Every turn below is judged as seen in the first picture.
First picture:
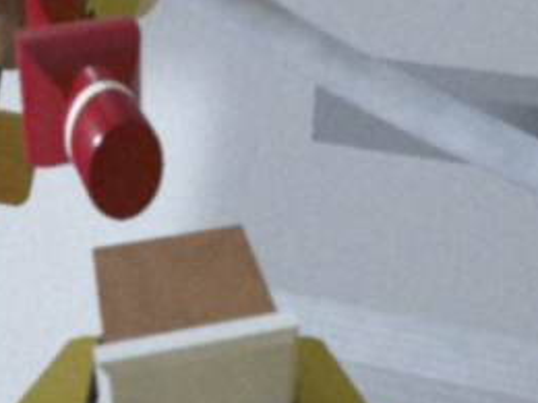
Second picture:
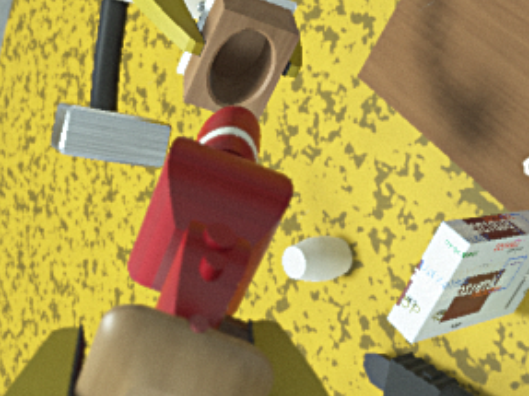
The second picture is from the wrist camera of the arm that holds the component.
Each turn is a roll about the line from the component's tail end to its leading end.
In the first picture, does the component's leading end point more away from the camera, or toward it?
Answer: toward
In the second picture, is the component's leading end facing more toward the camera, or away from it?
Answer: away
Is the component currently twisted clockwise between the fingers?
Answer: no
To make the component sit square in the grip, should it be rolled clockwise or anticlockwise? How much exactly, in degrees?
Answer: clockwise, 20°
